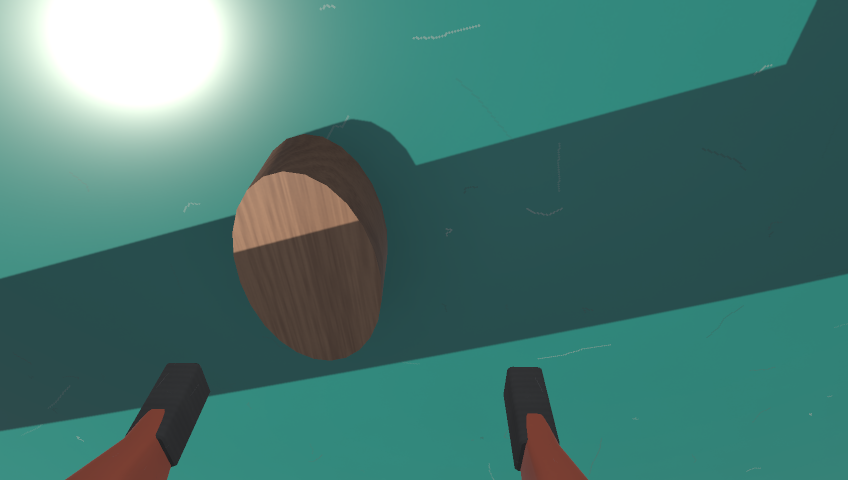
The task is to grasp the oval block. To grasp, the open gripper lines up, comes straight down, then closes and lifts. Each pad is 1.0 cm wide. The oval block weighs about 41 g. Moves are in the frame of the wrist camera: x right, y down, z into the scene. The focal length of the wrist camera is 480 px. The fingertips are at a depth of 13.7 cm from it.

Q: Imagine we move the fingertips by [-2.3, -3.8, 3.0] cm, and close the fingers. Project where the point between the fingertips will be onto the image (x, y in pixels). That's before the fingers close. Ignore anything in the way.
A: [300, 245]

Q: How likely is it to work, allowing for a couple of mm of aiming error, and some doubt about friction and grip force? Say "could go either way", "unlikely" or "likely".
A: likely
